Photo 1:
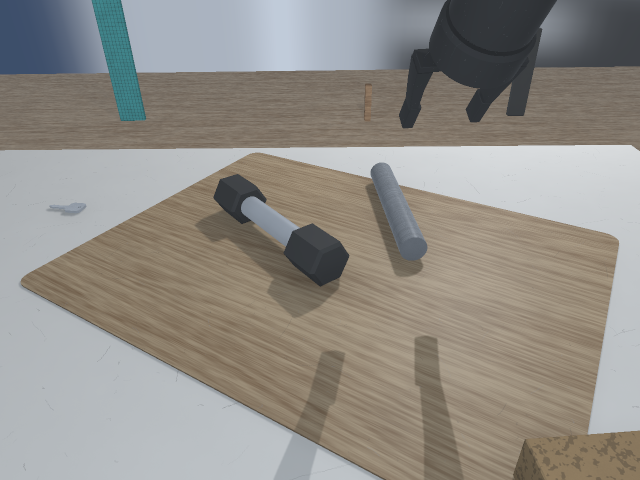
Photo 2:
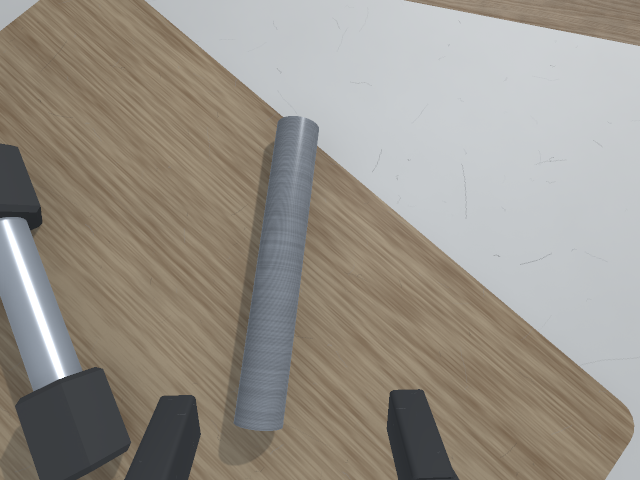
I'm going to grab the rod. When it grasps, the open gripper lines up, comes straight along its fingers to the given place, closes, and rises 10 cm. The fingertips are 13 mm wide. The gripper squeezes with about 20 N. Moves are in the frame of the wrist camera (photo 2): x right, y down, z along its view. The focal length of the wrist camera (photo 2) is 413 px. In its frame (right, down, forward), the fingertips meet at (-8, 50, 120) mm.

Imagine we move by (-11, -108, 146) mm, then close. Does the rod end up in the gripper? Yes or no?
Yes
